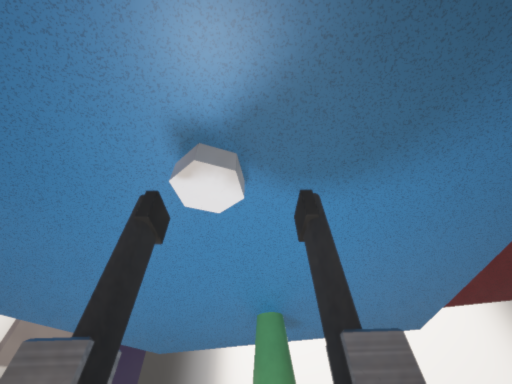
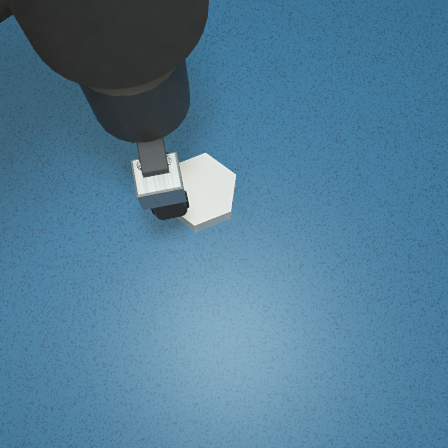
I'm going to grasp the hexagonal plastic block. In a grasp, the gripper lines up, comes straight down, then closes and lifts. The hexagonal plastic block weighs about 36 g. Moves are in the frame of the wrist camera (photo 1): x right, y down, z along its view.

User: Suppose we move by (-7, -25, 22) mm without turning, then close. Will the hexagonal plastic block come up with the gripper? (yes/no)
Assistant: no

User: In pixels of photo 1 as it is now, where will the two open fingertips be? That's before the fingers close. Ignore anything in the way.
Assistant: (168, 164) and (279, 164)

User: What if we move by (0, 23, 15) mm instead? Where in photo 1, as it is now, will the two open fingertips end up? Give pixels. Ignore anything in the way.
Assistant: (175, 240) and (292, 238)

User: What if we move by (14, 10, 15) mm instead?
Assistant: (198, 220) and (314, 219)

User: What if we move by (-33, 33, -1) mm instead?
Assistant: (103, 265) and (236, 262)

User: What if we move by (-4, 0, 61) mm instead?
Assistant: (191, 200) and (278, 199)

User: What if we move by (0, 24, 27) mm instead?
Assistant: (182, 237) and (289, 236)

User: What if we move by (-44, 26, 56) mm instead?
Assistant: (139, 233) and (230, 231)

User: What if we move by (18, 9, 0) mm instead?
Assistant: (198, 222) and (328, 220)
